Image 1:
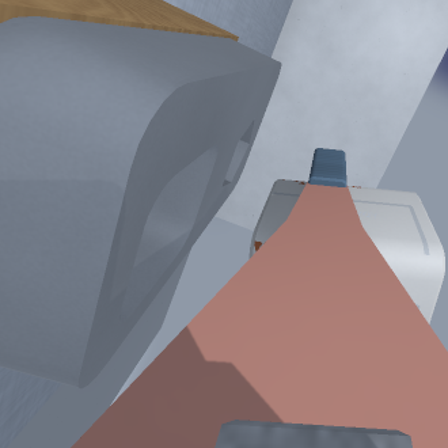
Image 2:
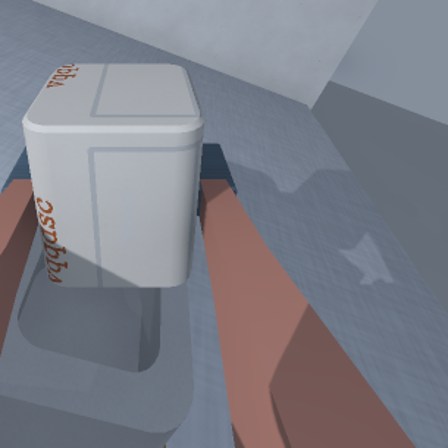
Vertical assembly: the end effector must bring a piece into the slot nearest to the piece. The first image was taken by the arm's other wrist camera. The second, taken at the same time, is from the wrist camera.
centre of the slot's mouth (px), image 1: (176,223)
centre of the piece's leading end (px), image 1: (264,255)
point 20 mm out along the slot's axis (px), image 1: (245,249)
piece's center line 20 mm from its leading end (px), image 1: (333,261)
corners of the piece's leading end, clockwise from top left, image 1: (276,175), (274,263), (249,352), (248,242)
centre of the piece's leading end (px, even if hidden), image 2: (122,230)
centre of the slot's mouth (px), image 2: (98,287)
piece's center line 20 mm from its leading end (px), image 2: (120,173)
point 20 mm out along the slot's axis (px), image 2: (116,244)
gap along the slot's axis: 26 mm
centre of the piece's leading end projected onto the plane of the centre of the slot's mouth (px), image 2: (98,287)
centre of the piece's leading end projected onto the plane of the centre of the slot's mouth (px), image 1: (176,223)

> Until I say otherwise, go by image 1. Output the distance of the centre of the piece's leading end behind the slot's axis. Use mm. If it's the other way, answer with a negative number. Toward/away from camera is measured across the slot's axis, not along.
0

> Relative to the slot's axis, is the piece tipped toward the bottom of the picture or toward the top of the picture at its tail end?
up

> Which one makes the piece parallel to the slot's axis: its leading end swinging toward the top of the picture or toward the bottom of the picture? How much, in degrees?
15° up

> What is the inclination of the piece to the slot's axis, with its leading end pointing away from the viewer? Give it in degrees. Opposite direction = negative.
12

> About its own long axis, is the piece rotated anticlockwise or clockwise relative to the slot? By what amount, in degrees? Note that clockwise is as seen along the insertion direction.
3° anticlockwise
